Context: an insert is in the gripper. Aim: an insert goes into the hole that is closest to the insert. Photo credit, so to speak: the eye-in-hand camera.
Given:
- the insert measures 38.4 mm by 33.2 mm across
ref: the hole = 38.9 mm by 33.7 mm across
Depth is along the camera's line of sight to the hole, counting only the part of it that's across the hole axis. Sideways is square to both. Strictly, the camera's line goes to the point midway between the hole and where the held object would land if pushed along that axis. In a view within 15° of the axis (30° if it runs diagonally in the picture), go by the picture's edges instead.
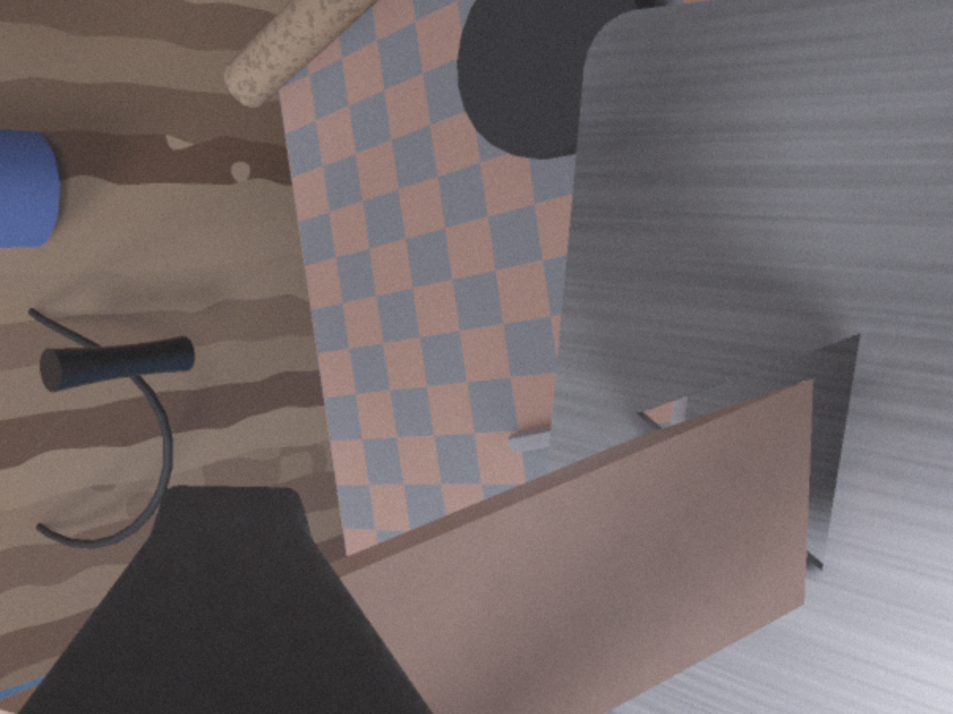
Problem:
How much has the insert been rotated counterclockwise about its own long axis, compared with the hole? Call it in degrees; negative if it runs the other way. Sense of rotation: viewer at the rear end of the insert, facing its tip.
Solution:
0

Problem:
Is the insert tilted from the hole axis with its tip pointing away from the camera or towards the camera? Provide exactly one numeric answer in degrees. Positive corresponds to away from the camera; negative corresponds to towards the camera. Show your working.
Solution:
Tip at (742, 474)
50 mm back along its center line: (504, 583)
If it were straight, that would be at (568, 541)
The difference has a component of 86.8 px away from the camera
At about 5.92 px/mm, that's 86.8 / 5.92 = 14.7 mm
Its rear end leans asin(14.7 / 50) = 17° that way, so its tip points towards the camera
So: -17

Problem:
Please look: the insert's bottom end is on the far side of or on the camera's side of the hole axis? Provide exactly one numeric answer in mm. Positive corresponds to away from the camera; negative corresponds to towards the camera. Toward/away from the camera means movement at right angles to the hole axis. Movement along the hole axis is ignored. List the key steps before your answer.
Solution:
Tip at (742, 474), hole at (765, 440)
Gap along the axis ≈ 6.6 mm
Pushed straight in, it lands at (760, 467)
Its miss has a component of 16.8 px away from the camera
Scale that way ≈ 6.09 px/mm
Offset = 16.8 / 6.09 = 2.8 mm
So: 2.8
